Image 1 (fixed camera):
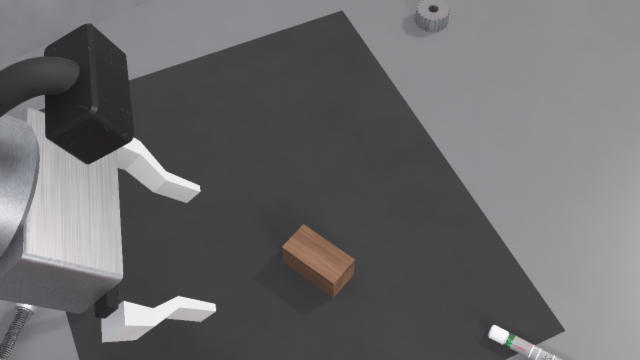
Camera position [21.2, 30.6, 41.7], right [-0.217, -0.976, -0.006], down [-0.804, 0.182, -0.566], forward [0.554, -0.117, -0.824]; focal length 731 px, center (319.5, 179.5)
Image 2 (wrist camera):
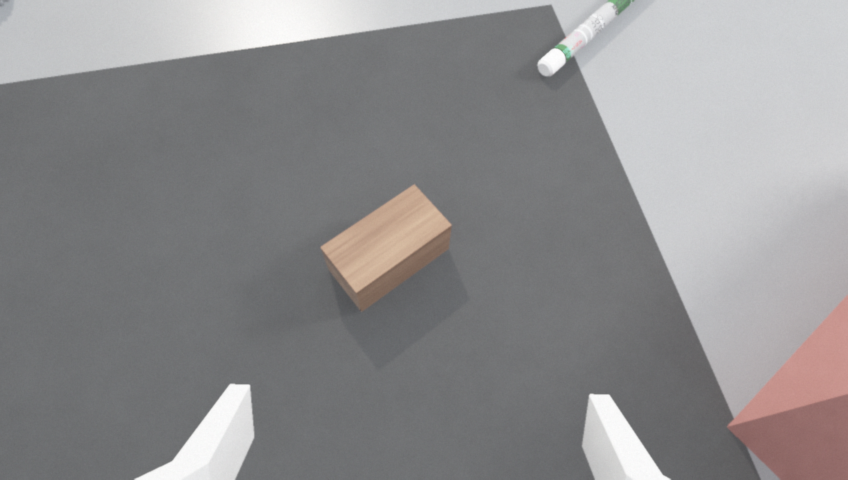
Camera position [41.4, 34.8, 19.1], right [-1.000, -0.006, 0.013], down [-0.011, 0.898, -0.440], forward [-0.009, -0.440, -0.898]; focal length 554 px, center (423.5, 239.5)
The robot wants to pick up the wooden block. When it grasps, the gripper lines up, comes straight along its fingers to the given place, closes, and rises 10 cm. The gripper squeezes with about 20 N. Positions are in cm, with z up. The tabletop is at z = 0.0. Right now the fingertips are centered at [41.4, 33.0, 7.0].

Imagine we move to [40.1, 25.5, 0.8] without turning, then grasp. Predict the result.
A finger hits the wooden block on the way in.

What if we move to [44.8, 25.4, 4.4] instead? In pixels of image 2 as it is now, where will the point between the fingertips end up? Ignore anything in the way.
[310, 175]

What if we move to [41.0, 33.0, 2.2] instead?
[430, 442]

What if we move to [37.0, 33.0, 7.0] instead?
[629, 418]

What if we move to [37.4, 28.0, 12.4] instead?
[671, 50]
